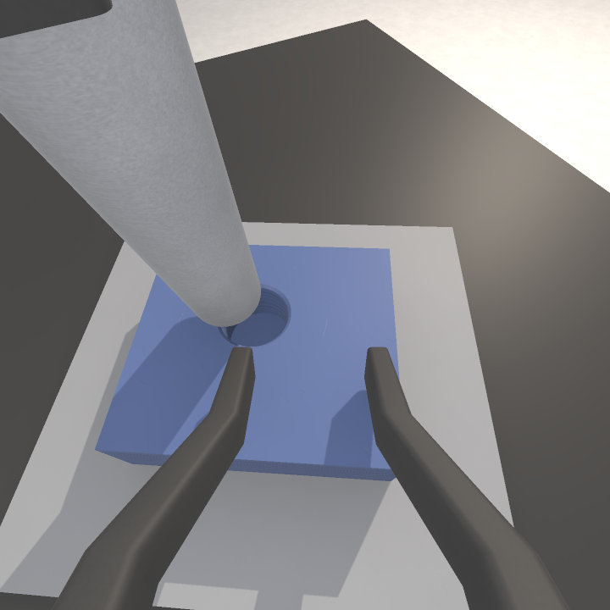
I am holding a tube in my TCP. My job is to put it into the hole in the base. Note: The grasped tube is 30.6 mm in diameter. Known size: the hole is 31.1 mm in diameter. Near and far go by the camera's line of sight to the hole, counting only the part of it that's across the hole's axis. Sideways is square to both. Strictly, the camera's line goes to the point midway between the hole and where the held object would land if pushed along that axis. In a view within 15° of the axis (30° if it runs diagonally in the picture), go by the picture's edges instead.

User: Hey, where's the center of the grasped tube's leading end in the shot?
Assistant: (225, 292)

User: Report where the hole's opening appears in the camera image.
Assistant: (253, 314)

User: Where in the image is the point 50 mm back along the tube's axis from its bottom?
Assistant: (191, 234)

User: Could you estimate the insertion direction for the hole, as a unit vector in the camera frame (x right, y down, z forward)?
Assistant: [0.03, 0.53, 0.85]

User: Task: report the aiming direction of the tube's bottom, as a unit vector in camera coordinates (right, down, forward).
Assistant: [-0.01, 0.31, 0.95]

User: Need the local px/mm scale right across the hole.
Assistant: 2.2

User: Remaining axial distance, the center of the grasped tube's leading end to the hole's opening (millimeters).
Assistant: 12.5 mm

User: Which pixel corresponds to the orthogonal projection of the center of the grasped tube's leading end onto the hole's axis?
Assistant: (249, 299)

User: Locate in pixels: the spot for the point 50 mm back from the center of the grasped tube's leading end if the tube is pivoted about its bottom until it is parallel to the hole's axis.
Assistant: (190, 202)

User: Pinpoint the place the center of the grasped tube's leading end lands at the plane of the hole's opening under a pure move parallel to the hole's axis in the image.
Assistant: (231, 307)

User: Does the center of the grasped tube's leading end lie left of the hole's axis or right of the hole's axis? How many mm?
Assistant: Left, 8.6 mm

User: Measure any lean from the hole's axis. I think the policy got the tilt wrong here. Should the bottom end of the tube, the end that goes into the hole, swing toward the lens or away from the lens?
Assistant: toward

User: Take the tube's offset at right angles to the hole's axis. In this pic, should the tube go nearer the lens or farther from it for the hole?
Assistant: Nearer

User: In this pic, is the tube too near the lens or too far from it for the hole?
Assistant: Too far
